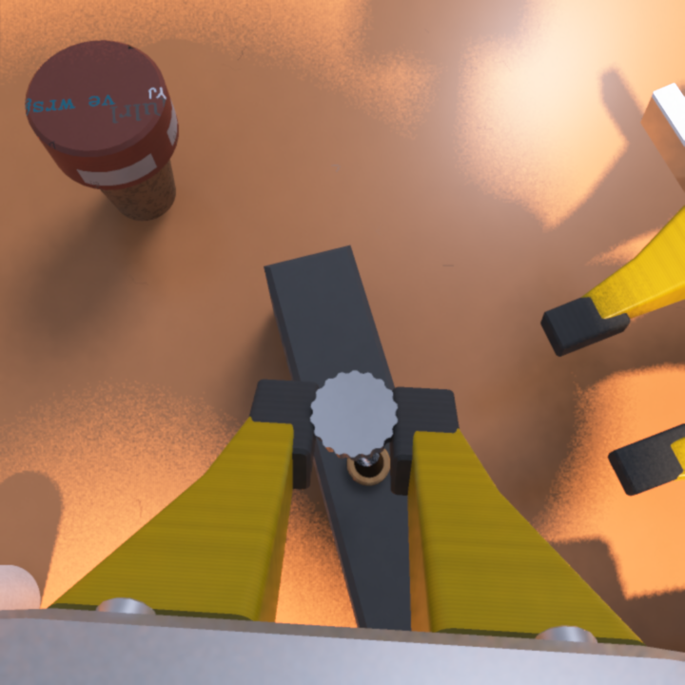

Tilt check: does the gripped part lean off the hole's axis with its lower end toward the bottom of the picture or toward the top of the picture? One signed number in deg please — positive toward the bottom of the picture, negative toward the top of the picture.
0.5
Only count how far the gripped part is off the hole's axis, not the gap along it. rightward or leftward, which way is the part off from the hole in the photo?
leftward
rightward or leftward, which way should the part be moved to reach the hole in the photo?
rightward
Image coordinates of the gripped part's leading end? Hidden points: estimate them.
(366, 453)
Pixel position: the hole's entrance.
(368, 462)
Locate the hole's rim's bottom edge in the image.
(369, 477)
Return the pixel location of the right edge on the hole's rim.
(384, 462)
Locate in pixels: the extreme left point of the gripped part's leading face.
(354, 453)
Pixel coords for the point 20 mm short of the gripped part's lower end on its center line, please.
(360, 435)
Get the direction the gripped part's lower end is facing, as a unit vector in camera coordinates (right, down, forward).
[0.08, 0.31, 0.95]
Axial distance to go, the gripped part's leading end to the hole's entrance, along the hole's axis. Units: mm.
Can't tell exactly when looking along the axis: roughly 0 to 15 mm. A side view would settle it.
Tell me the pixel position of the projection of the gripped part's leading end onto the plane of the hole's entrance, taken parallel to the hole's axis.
(363, 461)
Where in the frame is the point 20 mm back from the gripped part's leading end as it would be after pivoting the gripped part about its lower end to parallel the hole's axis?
(374, 436)
